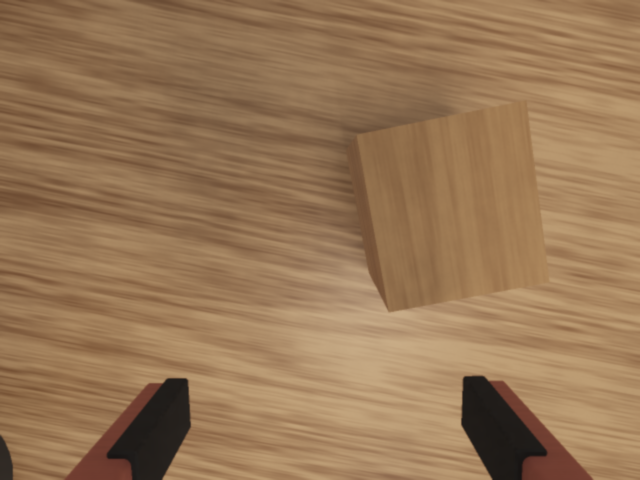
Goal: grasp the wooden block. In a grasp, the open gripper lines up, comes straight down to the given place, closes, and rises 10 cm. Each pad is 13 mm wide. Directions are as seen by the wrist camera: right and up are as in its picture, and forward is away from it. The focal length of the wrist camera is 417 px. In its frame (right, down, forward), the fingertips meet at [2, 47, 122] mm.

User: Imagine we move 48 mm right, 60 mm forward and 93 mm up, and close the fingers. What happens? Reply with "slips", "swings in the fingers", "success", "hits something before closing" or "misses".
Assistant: success

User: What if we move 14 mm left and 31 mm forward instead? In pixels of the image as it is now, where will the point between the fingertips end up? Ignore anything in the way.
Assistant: [284, 369]

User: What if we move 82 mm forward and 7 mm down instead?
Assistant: [323, 351]

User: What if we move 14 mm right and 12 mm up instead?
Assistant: [374, 360]

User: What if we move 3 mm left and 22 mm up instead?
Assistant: [314, 327]

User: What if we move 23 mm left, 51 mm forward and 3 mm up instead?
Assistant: [269, 347]
